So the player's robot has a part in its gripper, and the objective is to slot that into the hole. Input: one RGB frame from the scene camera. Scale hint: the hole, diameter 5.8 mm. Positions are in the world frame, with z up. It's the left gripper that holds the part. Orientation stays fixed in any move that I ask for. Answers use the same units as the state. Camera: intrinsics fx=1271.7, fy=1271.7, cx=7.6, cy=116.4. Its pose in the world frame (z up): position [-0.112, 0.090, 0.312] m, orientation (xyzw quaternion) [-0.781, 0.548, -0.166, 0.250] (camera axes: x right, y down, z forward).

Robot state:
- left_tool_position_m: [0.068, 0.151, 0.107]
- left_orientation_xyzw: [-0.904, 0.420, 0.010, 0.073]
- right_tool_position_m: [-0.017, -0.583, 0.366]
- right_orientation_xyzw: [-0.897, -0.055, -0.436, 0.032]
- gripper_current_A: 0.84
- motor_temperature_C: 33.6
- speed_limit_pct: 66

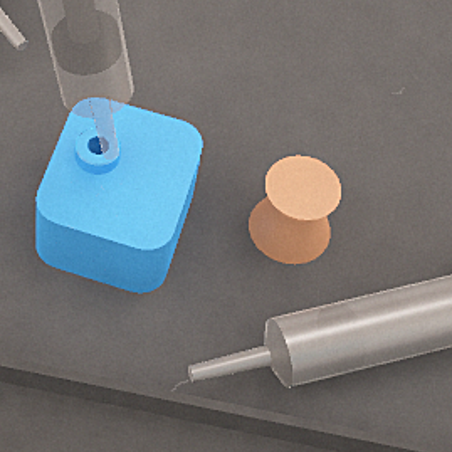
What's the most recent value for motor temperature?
33.6 C
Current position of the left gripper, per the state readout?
[0.068, 0.151, 0.107]
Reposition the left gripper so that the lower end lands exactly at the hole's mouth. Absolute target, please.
[0.074, 0.156, 0.100]
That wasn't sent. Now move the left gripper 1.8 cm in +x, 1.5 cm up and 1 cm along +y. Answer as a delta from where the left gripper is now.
[0.018, 0.010, 0.015]
